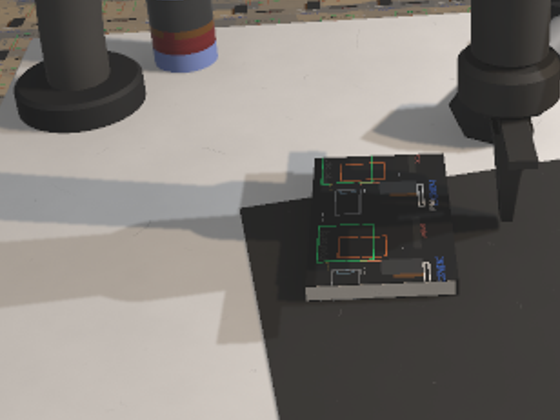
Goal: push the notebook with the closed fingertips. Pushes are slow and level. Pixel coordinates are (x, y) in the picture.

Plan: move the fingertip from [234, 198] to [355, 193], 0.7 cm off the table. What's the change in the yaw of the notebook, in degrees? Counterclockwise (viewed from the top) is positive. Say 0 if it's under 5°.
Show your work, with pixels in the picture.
In the picture, it goes mostly right.
The center of mass is at [381, 221].
The push's line passes above the center of mass.
Pushing right, above the center of mass, turns it clockwise.
Answer: -15
